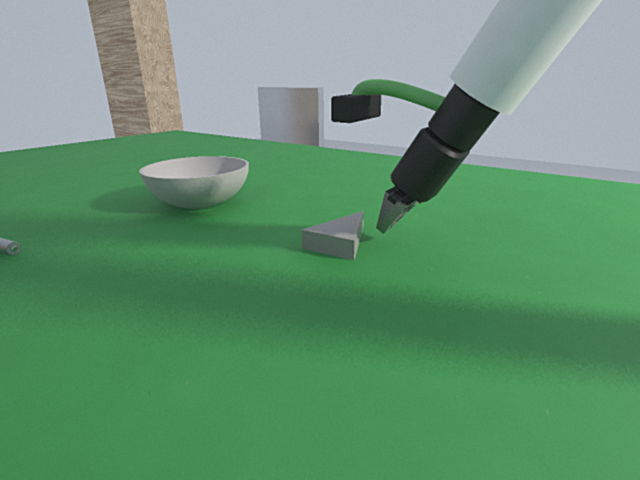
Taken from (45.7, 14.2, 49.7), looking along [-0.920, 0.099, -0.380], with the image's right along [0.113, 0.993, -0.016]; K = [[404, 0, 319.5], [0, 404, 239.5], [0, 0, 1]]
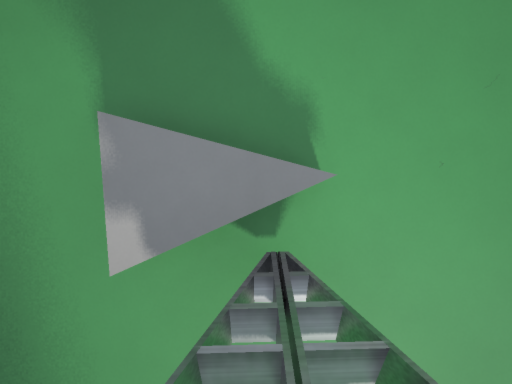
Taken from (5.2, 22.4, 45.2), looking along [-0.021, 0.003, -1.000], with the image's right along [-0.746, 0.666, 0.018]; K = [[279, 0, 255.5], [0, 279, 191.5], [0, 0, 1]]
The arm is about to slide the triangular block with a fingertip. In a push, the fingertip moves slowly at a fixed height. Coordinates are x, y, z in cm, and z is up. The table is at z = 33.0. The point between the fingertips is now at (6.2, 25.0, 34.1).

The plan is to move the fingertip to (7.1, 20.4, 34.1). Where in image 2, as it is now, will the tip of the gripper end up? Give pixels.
(182, 189)

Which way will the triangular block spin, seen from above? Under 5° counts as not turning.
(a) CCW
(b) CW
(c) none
c

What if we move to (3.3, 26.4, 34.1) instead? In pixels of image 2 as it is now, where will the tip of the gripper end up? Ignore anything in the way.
(355, 238)
